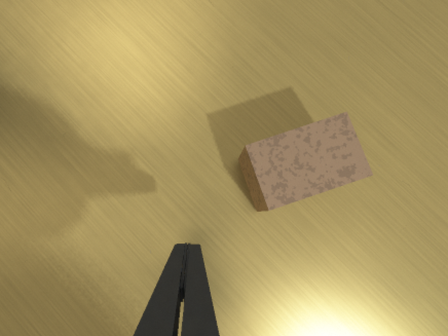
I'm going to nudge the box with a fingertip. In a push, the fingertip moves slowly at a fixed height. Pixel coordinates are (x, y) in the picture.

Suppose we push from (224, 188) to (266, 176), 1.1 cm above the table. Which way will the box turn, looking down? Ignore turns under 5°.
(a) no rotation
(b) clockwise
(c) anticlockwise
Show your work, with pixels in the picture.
In the picture, it goes mostly right.
The center of mass is at (297, 166). Projected to the push's height, it's at (293, 168).
The push's line passes through the center of mass.
Pushing right, through the center of mass, slides it with almost no turn.
Answer: a
